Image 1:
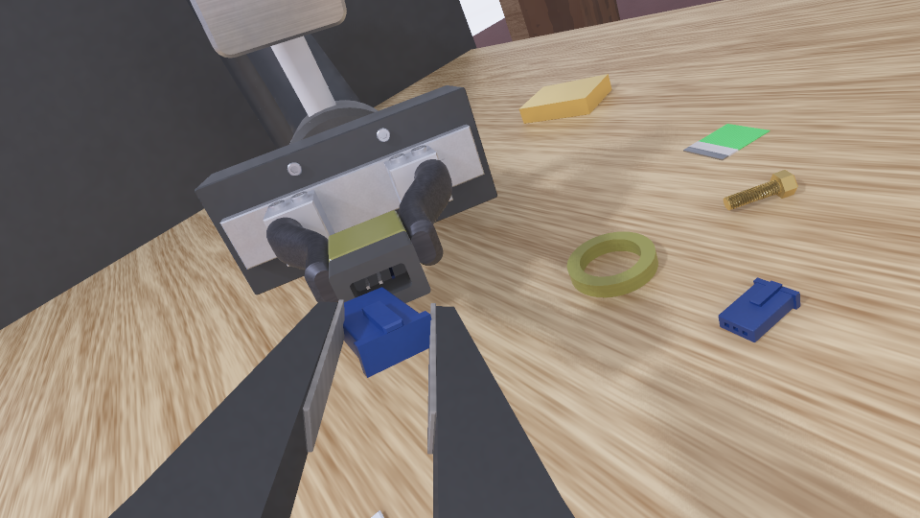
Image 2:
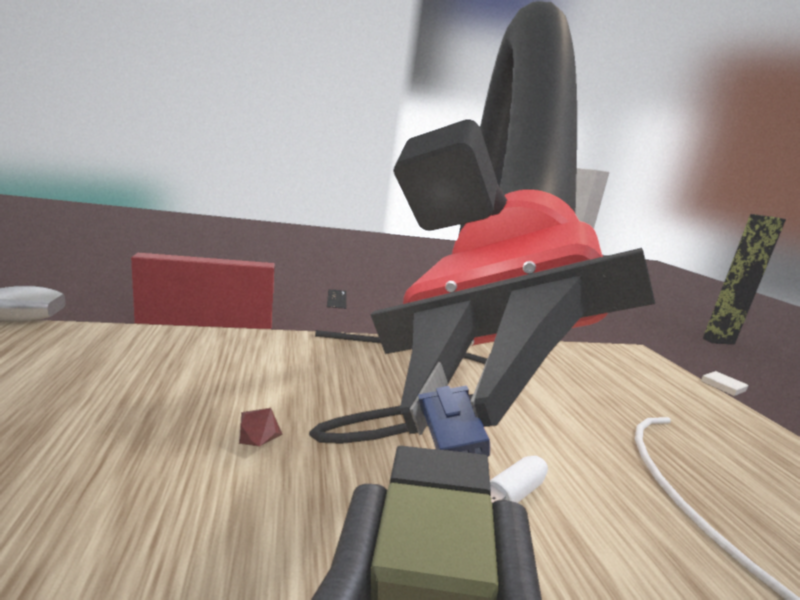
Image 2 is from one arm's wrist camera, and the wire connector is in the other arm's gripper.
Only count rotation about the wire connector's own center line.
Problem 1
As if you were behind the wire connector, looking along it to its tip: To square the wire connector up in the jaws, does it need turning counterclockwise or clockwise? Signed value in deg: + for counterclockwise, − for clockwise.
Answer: -18

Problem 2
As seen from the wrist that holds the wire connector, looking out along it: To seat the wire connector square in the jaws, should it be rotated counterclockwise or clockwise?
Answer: clockwise
